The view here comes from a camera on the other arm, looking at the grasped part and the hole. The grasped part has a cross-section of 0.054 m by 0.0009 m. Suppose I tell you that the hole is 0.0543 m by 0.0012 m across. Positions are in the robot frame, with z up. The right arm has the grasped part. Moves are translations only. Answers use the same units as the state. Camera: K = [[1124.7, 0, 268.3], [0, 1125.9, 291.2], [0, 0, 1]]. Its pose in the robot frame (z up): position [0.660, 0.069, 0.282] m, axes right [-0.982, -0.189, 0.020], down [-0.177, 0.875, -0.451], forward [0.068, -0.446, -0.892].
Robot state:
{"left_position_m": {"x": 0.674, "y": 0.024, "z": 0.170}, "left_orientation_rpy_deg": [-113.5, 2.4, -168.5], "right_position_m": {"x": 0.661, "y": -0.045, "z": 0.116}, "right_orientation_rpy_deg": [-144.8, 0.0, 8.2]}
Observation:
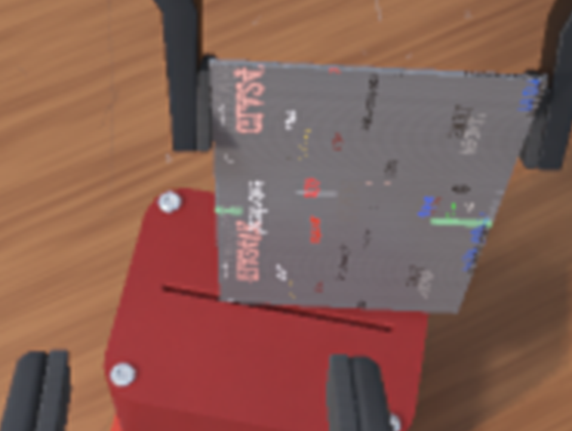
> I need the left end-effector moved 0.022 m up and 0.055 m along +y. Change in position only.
{"x": 0.000, "y": 0.055, "z": 0.022}
